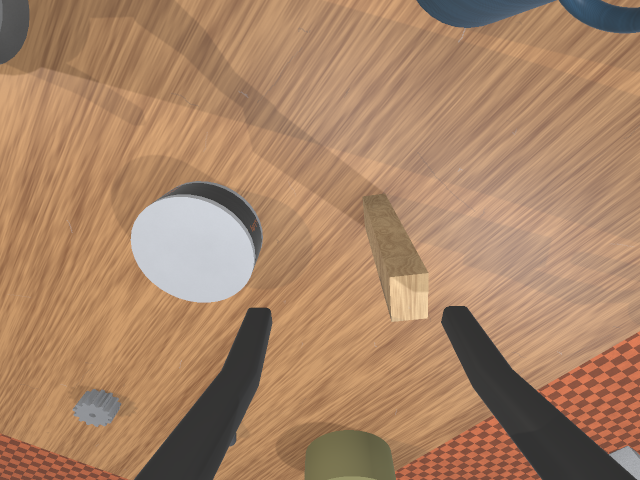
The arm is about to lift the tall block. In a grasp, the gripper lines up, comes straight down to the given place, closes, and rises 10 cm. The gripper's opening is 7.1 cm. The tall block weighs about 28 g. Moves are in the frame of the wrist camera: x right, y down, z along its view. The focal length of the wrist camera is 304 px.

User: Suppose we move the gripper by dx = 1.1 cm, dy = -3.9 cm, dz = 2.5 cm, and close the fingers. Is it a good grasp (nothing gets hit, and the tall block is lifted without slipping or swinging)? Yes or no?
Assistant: No

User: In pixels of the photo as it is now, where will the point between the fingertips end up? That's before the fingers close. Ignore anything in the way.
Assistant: (372, 225)

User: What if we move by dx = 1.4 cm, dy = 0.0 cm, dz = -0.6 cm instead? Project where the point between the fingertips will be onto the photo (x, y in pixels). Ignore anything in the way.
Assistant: (393, 320)

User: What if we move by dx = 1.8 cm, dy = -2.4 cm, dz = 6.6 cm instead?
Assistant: (373, 252)

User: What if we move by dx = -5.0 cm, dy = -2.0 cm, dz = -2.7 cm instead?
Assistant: (213, 277)

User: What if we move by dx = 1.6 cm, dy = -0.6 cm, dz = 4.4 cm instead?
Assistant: (376, 285)

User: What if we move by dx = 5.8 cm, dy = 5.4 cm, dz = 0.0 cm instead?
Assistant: (495, 446)

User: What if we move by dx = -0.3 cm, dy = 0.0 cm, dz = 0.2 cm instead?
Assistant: (348, 315)

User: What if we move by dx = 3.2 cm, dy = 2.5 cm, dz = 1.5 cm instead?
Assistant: (422, 361)

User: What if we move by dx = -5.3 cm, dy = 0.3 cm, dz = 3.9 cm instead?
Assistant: (250, 303)
